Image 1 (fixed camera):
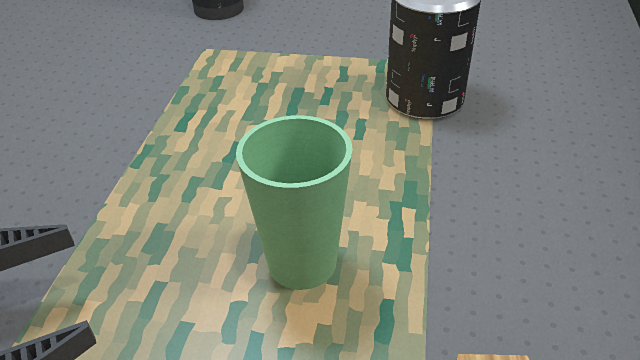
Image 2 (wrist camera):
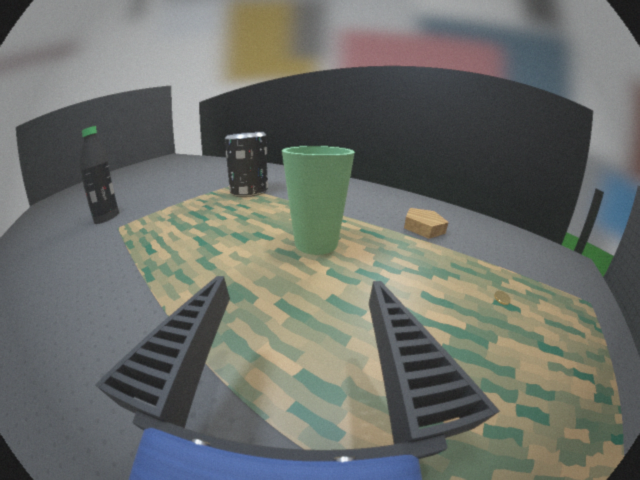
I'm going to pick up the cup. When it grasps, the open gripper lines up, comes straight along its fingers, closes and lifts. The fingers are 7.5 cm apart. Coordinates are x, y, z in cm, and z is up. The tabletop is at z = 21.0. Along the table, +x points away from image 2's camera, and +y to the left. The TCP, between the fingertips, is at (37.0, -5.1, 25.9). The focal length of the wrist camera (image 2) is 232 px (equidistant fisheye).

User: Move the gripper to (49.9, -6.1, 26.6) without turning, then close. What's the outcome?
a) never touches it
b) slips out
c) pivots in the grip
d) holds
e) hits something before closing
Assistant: d

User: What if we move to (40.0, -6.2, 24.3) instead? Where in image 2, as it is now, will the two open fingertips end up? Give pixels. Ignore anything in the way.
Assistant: (261, 278) and (375, 280)

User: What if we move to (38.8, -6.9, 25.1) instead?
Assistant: (267, 280) and (392, 282)
